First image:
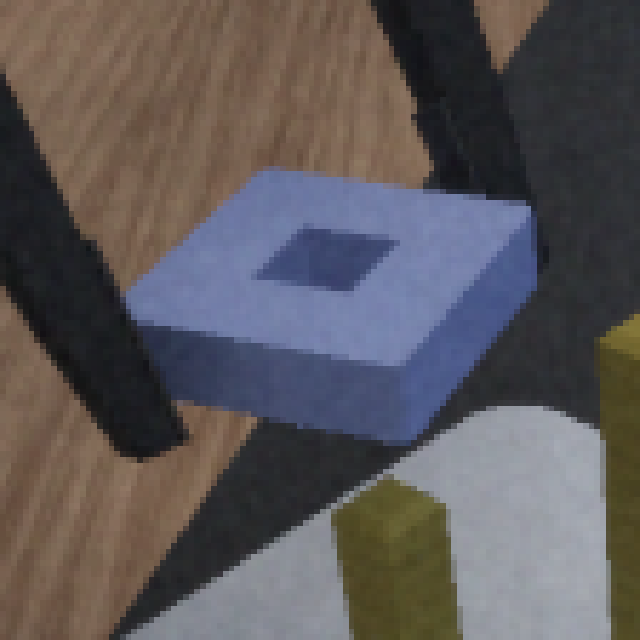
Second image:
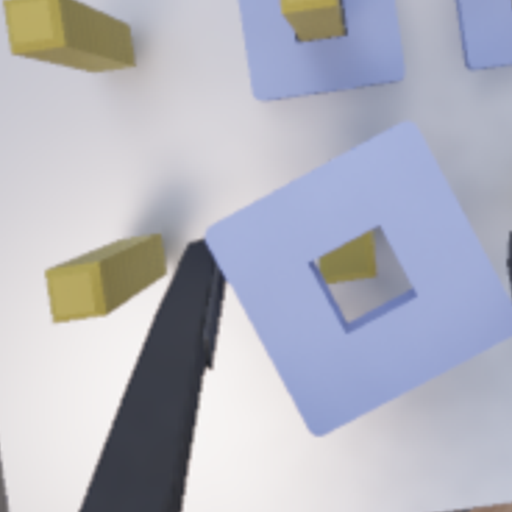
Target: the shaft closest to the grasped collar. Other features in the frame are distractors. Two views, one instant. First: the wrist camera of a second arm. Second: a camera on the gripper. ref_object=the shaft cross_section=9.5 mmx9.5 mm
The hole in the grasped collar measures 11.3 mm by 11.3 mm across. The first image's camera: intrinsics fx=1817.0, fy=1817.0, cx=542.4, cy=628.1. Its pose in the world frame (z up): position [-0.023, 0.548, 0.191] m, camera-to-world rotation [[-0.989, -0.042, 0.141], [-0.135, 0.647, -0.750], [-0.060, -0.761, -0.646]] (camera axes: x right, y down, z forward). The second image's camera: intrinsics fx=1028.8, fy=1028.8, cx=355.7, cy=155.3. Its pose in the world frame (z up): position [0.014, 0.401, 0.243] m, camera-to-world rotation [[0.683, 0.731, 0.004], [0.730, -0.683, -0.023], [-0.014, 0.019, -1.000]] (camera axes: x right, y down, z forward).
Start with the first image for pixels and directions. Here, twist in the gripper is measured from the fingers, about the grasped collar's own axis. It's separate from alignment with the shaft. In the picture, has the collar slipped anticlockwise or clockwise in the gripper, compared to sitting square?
anticlockwise

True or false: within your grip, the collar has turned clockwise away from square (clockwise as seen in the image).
False

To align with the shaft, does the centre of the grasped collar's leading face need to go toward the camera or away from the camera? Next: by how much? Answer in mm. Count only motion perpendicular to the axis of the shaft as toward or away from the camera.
away, 2 mm

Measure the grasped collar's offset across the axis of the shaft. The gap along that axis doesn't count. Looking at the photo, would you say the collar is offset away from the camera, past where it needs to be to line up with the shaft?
No

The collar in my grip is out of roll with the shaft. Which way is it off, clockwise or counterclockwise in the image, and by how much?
Counterclockwise, by 20°.

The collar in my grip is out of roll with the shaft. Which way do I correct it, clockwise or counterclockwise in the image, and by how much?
Clockwise, by 20°.

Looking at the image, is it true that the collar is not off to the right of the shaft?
Yes

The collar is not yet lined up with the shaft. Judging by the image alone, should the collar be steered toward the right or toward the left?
Toward the right
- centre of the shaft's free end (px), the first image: (386, 498)
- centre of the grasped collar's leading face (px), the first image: (337, 335)
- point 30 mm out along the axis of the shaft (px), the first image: (353, 265)
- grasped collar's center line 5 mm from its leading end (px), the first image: (331, 293)
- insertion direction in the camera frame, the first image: [0.06, 0.76, 0.65]
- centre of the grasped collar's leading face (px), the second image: (363, 271)
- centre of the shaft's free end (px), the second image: (345, 254)
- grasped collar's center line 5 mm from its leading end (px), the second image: (363, 275)
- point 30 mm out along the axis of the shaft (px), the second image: (339, 279)
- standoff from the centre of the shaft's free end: 23 mm
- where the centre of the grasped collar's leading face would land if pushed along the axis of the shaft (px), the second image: (364, 253)
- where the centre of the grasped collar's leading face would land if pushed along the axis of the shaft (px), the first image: (364, 511)

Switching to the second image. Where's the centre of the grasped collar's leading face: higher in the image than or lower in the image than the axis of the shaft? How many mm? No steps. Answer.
0 mm
